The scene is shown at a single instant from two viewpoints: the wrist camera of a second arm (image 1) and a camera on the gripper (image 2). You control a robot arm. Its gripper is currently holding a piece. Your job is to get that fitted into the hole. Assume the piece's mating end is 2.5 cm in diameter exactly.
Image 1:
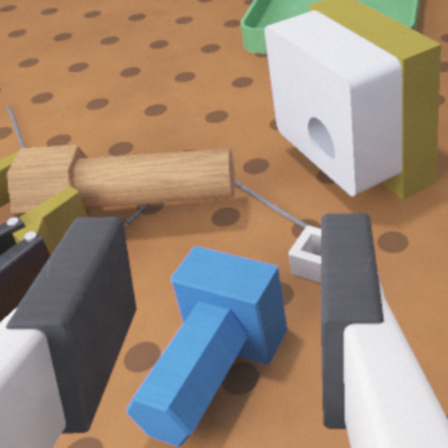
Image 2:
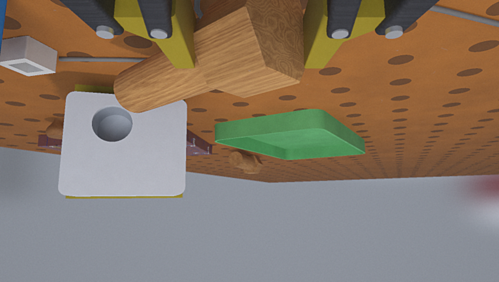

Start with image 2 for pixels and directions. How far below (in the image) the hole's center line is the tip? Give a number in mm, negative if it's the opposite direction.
-9.3
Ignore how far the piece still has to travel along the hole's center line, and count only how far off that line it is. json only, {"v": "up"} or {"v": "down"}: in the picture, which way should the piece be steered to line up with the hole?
{"v": "down"}
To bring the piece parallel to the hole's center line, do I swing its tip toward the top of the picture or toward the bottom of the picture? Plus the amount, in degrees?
1 degree down
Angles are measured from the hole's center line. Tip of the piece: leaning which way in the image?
Left
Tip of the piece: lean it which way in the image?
Right
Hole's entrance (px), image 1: [321, 140]
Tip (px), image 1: [231, 173]
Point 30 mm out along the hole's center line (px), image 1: [269, 162]
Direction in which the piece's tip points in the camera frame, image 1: [1.00, -0.07, 0.03]
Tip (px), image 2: [135, 91]
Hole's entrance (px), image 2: [112, 123]
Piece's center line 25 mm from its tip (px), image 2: [159, 80]
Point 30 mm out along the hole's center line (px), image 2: [107, 111]
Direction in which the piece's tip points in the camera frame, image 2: [-0.73, 0.11, 0.68]
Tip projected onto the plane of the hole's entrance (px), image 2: [137, 111]
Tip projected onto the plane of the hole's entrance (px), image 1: [306, 141]
